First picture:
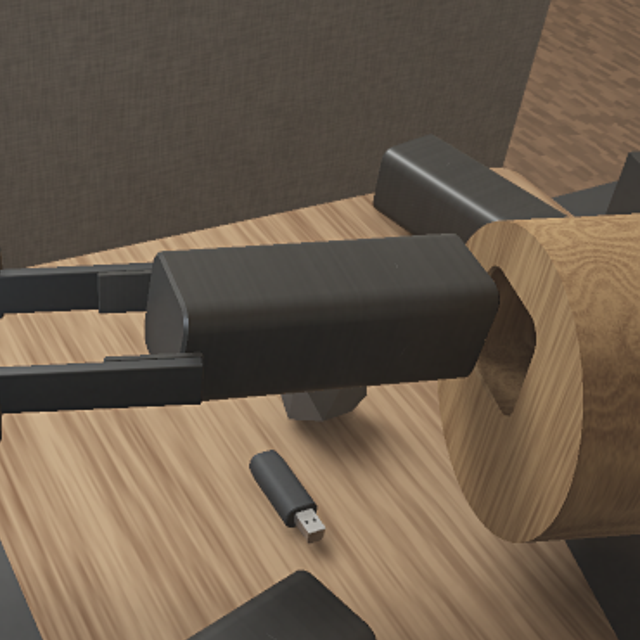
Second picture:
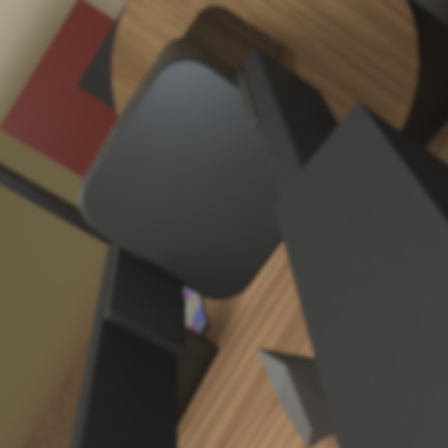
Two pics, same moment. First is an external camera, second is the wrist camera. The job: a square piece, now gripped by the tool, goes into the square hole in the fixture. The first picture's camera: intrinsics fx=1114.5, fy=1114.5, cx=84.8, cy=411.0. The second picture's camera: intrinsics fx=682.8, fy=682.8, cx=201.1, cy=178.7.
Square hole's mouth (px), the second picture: (226, 77)
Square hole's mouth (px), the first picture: (499, 342)

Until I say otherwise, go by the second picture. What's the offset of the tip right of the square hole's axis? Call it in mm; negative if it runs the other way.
-13.0
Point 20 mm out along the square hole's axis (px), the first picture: (444, 345)
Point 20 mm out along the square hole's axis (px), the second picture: (230, 90)
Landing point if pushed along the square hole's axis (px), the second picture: (191, 102)
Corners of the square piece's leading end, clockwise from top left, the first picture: (453, 228), (504, 294), (468, 382), (422, 314)
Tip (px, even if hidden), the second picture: (192, 110)

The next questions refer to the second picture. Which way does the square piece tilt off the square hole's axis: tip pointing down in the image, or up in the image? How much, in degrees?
Down, 7.5°

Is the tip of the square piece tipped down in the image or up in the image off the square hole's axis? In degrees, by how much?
Down, 7.5°
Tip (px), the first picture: (460, 305)
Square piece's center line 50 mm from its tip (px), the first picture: (330, 315)
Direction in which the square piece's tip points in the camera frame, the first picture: [0.98, -0.09, 0.20]
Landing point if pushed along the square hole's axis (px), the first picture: (488, 303)

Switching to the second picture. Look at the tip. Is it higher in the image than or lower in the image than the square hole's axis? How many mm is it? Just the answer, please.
Lower, 9.4 mm

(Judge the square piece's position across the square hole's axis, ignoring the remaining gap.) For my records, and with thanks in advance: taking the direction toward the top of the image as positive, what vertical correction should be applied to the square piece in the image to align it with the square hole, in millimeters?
+9.4 mm
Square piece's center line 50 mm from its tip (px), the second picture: (196, 133)
